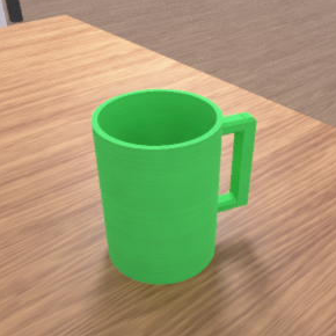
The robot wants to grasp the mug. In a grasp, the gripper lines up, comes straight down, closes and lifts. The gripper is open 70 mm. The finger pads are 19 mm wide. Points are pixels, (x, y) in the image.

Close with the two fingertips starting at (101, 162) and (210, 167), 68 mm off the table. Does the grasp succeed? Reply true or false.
false
